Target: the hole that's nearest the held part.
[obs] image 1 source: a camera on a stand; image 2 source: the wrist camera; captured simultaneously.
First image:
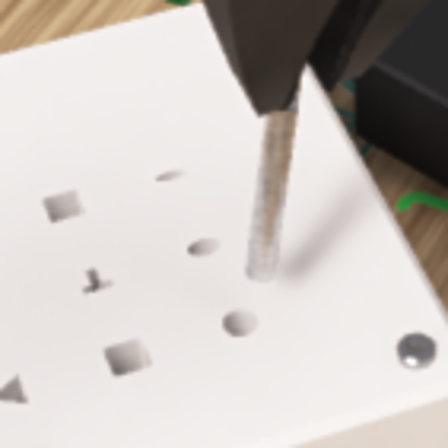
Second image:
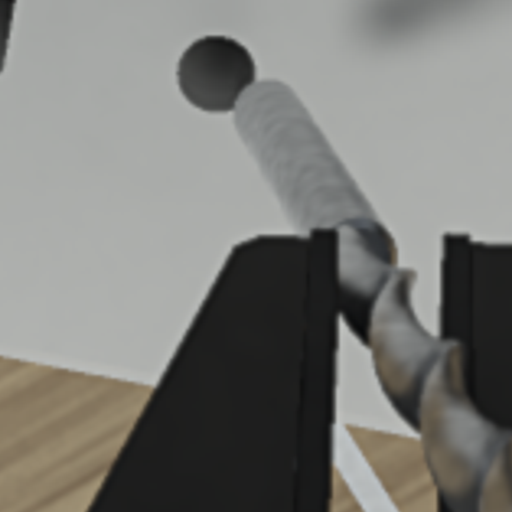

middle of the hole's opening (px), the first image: (240, 322)
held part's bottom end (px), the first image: (259, 275)
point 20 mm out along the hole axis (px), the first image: (228, 190)
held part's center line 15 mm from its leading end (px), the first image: (275, 158)
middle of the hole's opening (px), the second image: (216, 74)
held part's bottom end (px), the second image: (266, 112)
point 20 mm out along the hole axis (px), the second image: (181, 224)
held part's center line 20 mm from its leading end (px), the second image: (348, 244)
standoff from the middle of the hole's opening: 5.8 mm
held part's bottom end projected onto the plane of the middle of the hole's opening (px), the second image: (272, 73)
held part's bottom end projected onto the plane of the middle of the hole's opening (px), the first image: (262, 311)

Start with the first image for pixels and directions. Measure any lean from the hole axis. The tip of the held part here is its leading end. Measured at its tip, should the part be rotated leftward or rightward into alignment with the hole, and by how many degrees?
Rightward, 9°

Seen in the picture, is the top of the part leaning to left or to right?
right

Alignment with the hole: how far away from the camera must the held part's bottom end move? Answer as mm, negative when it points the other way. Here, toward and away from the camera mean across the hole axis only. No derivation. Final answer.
-1.3

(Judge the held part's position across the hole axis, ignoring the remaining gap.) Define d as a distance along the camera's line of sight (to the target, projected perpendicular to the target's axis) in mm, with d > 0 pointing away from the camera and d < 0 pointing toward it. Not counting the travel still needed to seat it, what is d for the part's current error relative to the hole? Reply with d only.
1.3

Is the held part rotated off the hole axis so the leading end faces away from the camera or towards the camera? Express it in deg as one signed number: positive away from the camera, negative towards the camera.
-9

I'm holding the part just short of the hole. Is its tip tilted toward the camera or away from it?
Toward the camera.

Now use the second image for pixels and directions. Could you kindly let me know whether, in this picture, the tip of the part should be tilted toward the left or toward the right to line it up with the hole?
The tip should be tilted toward the right.

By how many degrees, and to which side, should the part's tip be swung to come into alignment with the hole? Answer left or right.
11 degrees, right

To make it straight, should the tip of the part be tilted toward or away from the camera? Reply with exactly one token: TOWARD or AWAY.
TOWARD

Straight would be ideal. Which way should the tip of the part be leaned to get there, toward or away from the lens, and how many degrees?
Toward the lens, 6°
